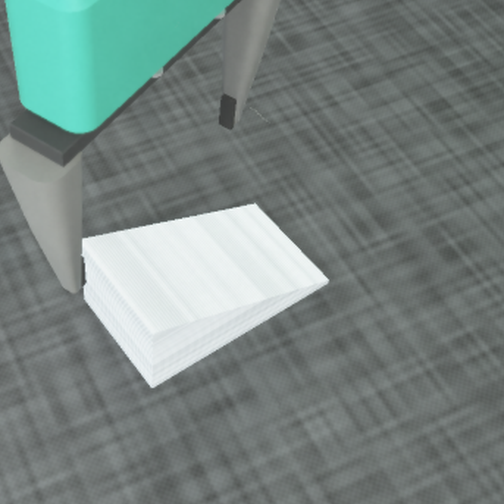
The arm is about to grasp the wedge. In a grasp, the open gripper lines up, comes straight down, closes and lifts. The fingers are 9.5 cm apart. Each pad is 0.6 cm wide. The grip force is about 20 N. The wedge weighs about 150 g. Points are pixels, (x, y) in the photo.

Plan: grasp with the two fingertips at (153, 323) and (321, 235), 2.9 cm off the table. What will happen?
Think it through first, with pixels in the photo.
Way in: a finger hits the wedge at (144, 311).
Answer: A finger hits the wedge on the way in.
